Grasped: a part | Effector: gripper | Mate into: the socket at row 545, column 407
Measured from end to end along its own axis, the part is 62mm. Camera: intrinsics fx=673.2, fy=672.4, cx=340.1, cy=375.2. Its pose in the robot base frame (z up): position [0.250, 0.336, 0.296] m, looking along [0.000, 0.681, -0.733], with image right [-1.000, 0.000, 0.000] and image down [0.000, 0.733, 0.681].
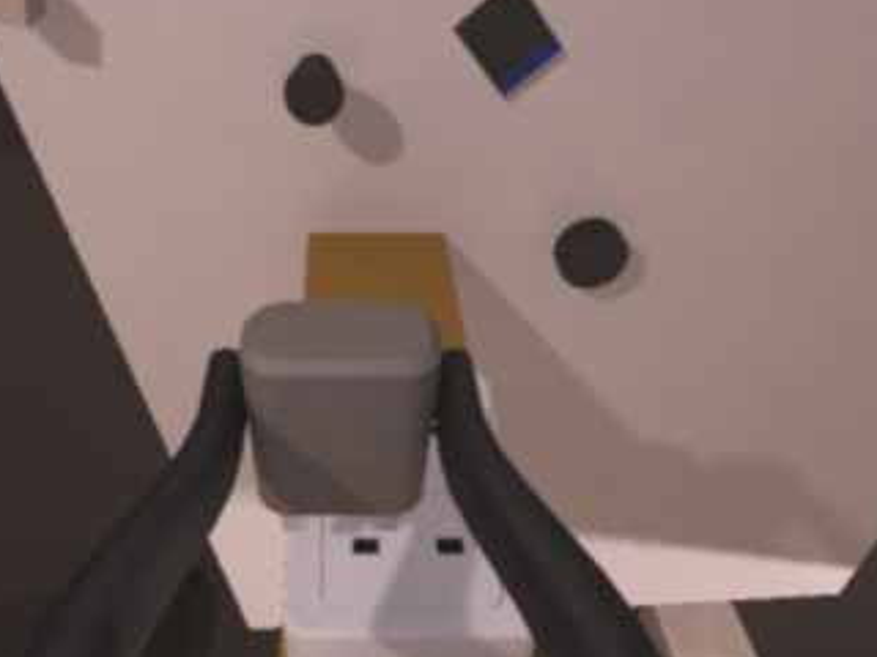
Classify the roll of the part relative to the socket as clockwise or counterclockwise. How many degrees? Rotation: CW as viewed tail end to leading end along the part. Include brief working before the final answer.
Across its leading end, its midline runs from (283, 525) to (397, 525)
Matched to the socket, that would run from (283, 525) to (397, 525)
So it's rolled about 0°
Answer: 0°
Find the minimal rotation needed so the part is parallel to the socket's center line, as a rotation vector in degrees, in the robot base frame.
[0, 0, 0]
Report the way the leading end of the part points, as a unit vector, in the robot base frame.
[0.00, 1.00, 0.00]
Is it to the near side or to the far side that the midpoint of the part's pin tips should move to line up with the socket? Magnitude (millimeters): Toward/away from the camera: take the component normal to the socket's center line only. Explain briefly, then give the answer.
Leading end at (340, 525), socket at (407, 545)
Gap along the axis ≈ 12.5 mm
Pushed straight in, it lands at (340, 553)
Its miss has a component of 13.5 px to the near side
Scale that way ≈ 3.32 px/mm
Offset = 13.5 / 3.32 = 4.1 mm
Answer: far side, 4.1 mm
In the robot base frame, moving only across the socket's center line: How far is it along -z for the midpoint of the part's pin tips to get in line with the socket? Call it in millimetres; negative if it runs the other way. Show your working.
Move right ≈ 17.3 mm, along [-1.00, 0.00, 0.09]
Move to the far side ≈ 4.0 mm, along [-0.09, 0.00, -1.00]
z: 17.3 × 0.09 + 4.0 × -1.0 = -2.4 mm
Answer: 2.4
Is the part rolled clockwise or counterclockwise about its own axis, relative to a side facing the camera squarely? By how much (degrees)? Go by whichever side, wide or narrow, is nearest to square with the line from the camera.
0°
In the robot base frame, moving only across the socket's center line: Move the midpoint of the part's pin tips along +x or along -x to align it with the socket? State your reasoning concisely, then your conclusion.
Move right ≈ 17.3 mm, along [-1.00, 0.00, 0.09]
Move to the far side ≈ 4.0 mm, along [-0.09, 0.00, -1.00]
x: 17.3 × -1.0 + 4.0 × -0.09 = -17.7 mm
Answer: -x
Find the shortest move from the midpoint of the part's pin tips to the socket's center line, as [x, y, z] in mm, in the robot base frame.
[-17.6, 0.0, -2.5]
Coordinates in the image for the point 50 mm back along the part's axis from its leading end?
(340, 378)
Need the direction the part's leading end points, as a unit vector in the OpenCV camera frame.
[0.00, 0.73, 0.68]
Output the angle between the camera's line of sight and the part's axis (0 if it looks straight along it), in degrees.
35°
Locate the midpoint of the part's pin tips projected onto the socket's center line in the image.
(411, 517)
